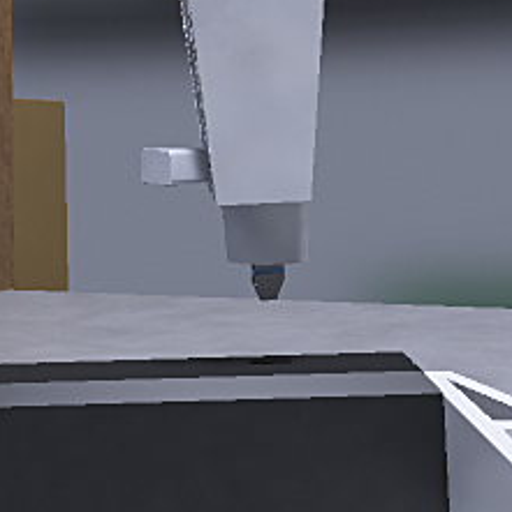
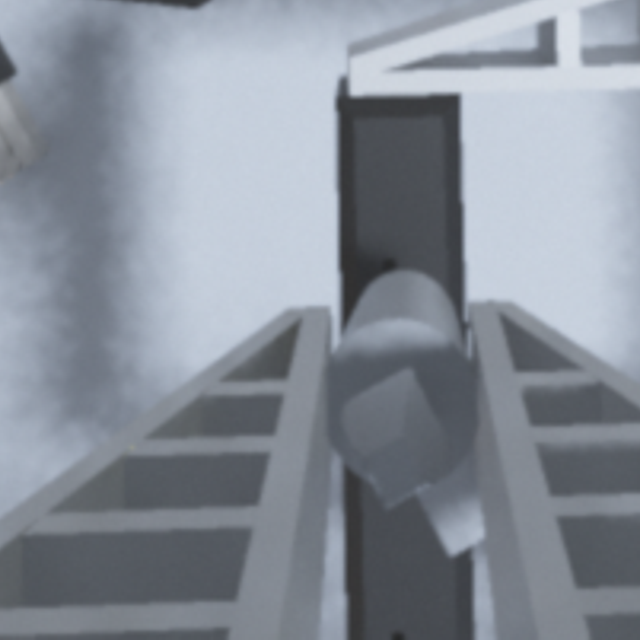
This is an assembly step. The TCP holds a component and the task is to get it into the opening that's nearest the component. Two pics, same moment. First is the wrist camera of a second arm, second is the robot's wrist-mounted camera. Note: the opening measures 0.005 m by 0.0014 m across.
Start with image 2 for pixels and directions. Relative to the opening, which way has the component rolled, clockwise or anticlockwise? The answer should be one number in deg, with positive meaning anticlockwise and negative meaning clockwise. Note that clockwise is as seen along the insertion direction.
27
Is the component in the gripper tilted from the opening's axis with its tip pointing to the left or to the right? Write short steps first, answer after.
Tip at [407, 308]
30 mm back along its center line: [398, 426]
If it were straight, that would be at [412, 431]
The difference has a component of 13.5 px to the left
At about 12.98 px/mm, that's 13.5 / 12.98 = 1.0 mm
Its rear end leans asin(1.0 / 30) = 2° that way, so its tip points to the right
So: Right
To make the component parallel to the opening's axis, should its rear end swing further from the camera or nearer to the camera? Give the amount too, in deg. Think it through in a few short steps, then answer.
If it were straight, the component would be seen about 17° from end-on
It's seen about 16° from end-on
Its rear end leans 17 - 16 = 1° nearer to the camera, so its tip points further from the camera
So: Further, 1°
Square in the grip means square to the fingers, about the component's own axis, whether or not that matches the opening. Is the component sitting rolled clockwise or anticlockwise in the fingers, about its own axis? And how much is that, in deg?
Anticlockwise, 27°
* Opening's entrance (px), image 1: [270, 362]
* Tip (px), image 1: [268, 300]
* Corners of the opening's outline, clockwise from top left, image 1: [249, 361], [290, 360], [292, 363], [250, 364]
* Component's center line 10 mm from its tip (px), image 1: [266, 215]
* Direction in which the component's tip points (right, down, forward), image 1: [0.01, 0.99, -0.12]
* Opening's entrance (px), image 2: [390, 283]
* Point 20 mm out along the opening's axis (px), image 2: [390, 350]
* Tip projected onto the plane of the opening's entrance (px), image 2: [406, 284]
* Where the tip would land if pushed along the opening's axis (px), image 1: [271, 365]
